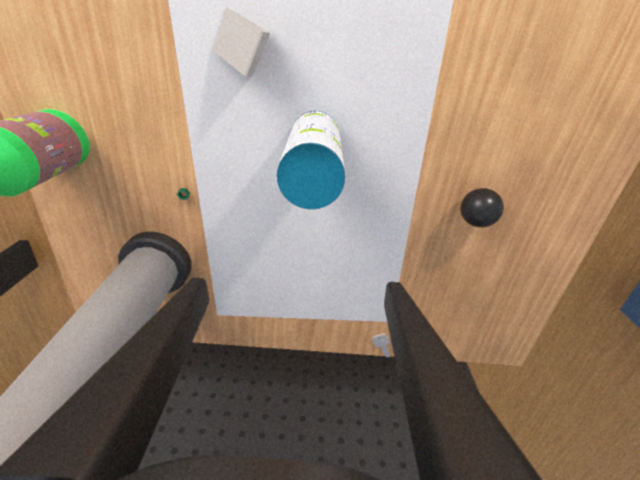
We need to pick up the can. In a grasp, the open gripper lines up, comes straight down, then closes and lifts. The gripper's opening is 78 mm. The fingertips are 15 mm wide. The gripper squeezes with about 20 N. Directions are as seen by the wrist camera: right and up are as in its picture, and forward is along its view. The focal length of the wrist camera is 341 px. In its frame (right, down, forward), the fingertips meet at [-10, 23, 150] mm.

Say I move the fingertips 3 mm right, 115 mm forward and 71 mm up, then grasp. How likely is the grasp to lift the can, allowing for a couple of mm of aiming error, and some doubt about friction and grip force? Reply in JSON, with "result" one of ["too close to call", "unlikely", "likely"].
{"result": "too close to call"}

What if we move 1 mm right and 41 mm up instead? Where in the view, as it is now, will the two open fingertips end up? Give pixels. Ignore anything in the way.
[209, 197] and [386, 200]

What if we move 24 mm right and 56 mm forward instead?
[277, 276] and [406, 278]
